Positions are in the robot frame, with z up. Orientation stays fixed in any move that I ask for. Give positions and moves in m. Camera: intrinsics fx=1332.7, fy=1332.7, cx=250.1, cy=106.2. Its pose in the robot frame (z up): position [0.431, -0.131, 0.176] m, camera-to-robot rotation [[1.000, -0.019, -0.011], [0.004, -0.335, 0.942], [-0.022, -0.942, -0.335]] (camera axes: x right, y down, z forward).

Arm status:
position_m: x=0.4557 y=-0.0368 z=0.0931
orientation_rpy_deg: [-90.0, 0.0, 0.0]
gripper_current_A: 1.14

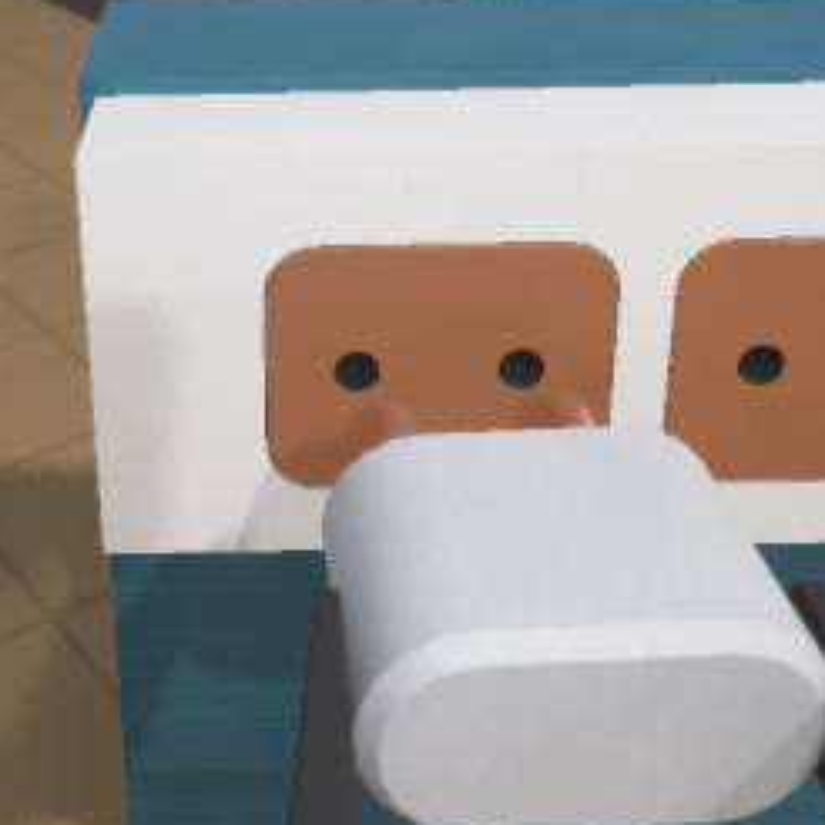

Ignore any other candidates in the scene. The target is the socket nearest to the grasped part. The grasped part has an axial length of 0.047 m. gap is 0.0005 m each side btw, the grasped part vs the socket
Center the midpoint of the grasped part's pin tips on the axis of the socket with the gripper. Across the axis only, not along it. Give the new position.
x=0.4521 y=-0.0368 z=0.0944
